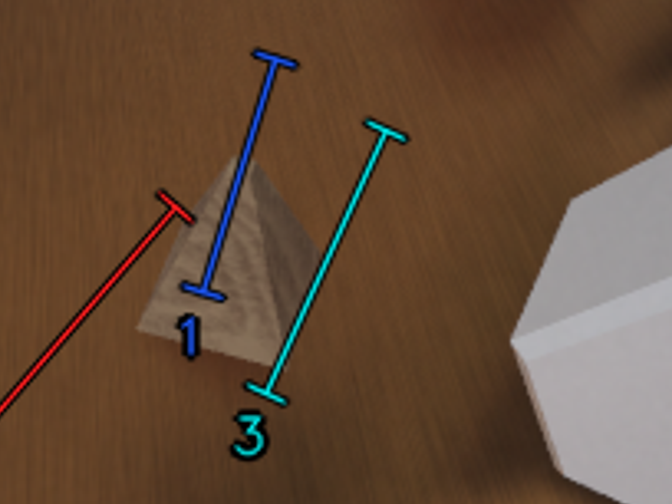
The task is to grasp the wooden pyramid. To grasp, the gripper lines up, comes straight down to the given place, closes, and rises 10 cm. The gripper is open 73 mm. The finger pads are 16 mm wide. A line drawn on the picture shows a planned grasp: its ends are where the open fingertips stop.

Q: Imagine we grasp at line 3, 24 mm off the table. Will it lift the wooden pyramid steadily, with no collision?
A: No.
